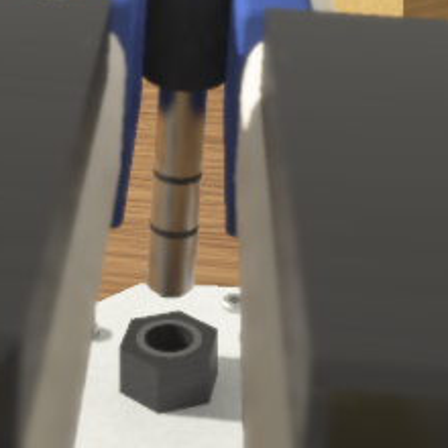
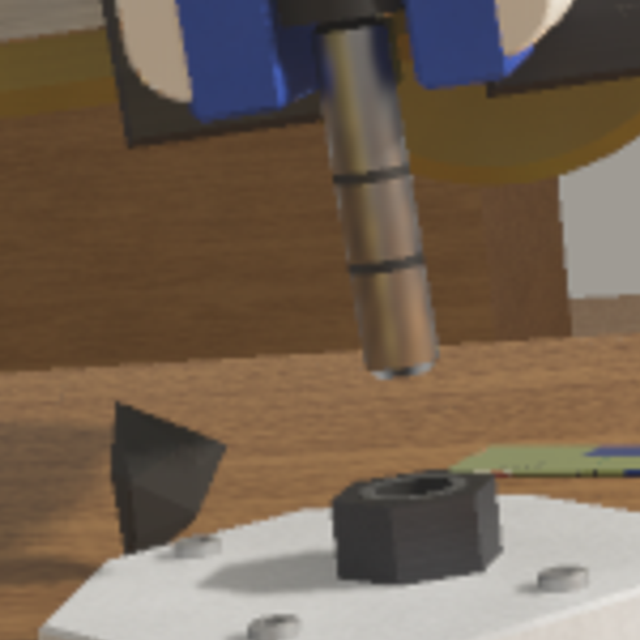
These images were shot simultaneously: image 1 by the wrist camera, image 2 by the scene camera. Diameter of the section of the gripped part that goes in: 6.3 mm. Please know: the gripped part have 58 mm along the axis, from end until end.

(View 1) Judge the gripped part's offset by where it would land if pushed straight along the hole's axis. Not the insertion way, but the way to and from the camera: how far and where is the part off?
3.3 mm too close to the camera
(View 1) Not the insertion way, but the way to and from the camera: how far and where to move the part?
3.3 mm farther from the camera
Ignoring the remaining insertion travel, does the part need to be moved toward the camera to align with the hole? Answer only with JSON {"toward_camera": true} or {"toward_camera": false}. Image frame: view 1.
{"toward_camera": false}
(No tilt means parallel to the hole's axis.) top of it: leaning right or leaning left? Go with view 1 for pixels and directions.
right
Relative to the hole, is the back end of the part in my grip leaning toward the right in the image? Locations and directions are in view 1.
Yes
